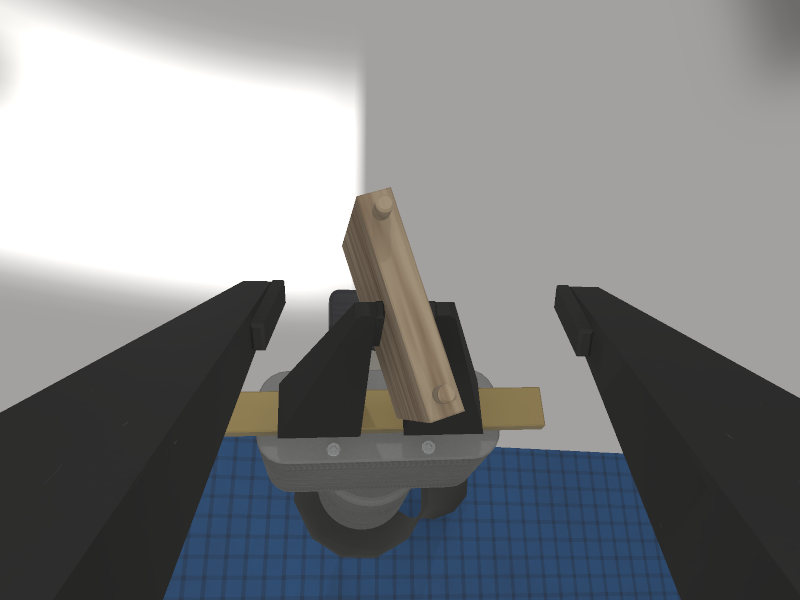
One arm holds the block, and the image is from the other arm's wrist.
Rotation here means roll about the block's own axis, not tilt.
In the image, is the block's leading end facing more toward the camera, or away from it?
toward
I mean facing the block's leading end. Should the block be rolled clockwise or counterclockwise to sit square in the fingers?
clockwise
